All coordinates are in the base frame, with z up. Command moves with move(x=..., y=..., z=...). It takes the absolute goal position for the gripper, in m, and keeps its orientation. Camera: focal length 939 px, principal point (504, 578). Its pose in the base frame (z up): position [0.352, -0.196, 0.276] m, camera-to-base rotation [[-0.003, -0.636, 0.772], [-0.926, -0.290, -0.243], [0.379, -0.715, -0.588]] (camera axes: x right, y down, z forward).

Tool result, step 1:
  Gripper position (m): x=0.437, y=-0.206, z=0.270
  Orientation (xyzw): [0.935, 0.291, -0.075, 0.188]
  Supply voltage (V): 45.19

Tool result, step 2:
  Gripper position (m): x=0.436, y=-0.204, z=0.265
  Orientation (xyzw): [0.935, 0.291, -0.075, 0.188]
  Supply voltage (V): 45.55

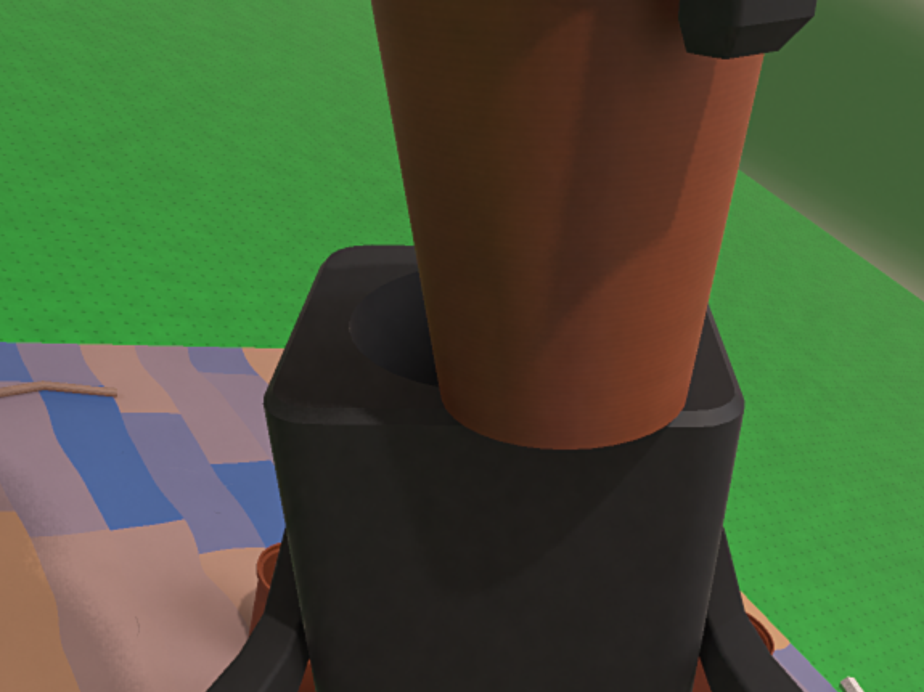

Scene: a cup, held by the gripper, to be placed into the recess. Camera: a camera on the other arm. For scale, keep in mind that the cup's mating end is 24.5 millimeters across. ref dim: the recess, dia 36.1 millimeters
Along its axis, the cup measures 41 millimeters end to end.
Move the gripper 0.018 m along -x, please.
move(x=0.418, y=-0.204, z=0.265)
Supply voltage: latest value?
45.55 V
